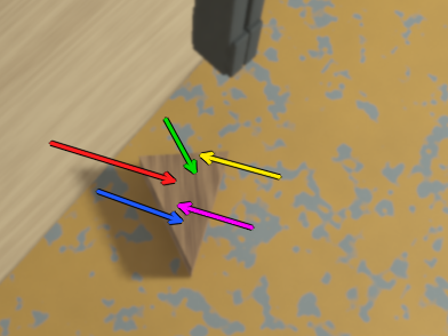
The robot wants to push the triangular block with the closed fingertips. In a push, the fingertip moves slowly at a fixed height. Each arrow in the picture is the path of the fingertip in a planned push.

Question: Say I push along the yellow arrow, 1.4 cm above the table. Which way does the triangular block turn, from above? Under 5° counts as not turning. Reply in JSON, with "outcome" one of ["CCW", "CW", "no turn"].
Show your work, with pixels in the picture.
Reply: The push goes from (279, 177) to (202, 155).
In the picture, it goes mostly left.
The center of mass is at (186, 197).
The push's line passes above the center of mass.
Pushing left, above the center of mass, turns it counterclockwise.
Answer: {"outcome": "CCW"}
